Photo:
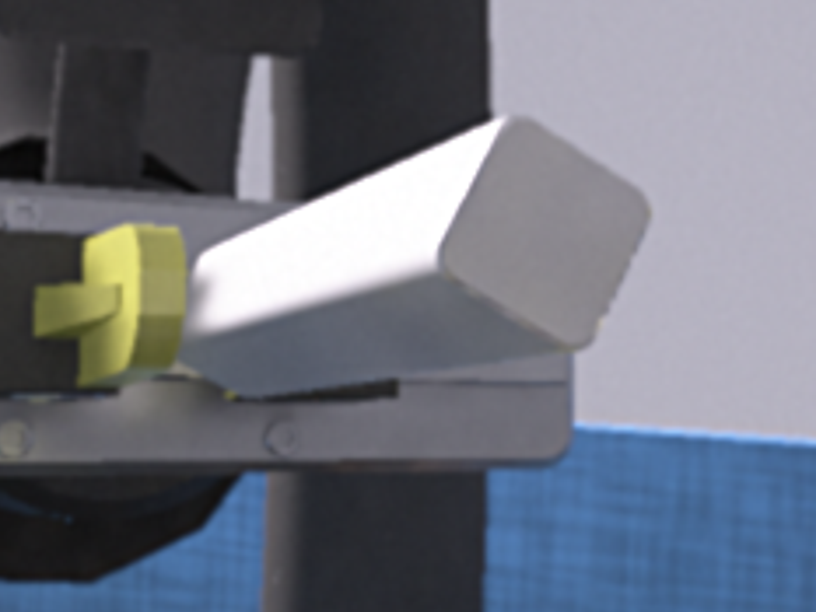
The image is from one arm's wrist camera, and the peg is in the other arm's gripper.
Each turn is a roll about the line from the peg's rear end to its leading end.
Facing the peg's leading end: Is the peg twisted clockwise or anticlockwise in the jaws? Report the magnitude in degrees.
27° clockwise

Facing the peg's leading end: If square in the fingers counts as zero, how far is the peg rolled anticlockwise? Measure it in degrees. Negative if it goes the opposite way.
-27

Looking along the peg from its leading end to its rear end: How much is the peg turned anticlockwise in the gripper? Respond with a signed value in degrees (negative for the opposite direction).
-27
